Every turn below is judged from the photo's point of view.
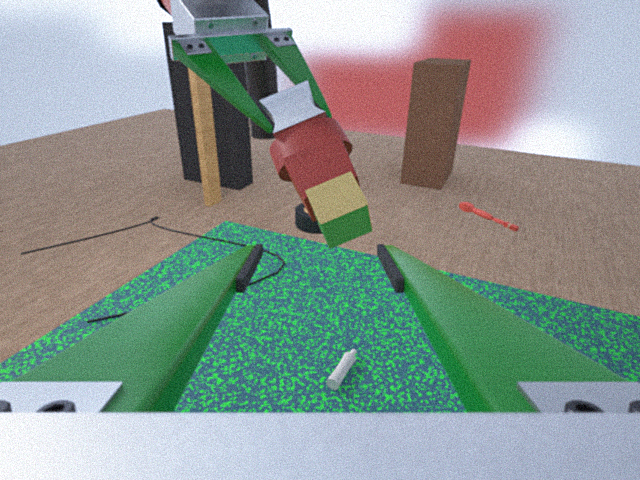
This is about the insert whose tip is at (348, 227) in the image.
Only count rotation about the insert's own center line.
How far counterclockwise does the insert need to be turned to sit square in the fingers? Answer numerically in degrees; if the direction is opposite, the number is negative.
-23
